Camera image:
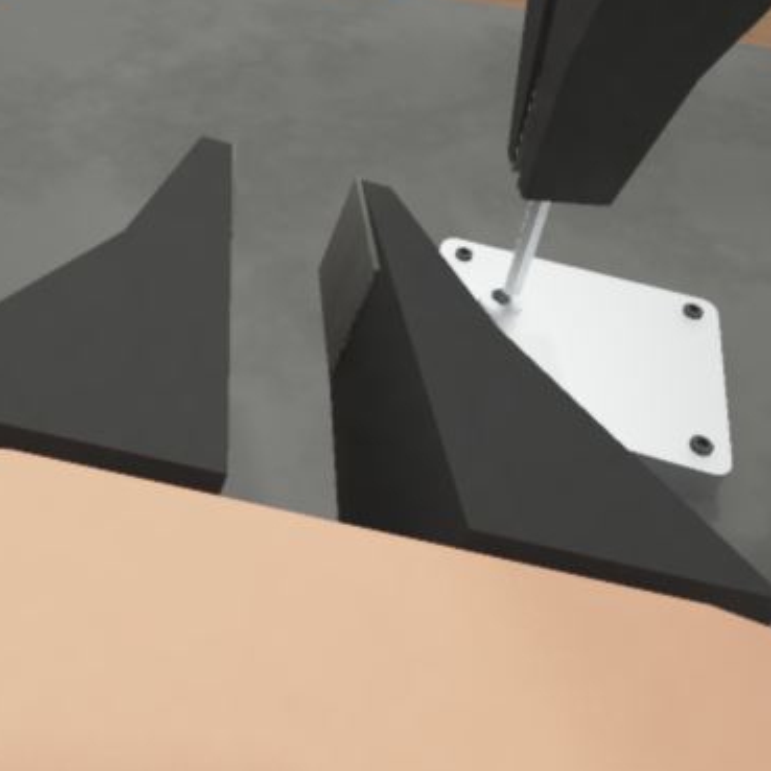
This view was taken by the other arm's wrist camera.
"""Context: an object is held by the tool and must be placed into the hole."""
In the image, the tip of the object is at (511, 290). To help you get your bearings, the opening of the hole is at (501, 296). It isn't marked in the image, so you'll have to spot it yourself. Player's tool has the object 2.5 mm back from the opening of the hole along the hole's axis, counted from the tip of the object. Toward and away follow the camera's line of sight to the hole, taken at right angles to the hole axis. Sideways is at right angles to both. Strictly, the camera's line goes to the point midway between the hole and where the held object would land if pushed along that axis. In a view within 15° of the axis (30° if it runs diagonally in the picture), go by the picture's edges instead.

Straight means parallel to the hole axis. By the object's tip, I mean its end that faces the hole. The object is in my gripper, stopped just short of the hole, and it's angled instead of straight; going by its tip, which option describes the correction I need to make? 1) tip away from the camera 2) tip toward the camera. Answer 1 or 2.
1

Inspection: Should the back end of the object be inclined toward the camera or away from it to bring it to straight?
The back end should be inclined 3° toward the camera.

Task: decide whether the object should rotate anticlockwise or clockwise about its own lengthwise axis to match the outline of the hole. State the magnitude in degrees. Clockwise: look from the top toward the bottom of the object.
Hard to tell from this view: probably between 9° clockwise and 29° anticlockwise. I'd look again from closer, or from another side.

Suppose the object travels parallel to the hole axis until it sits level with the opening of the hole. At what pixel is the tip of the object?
(509, 298)
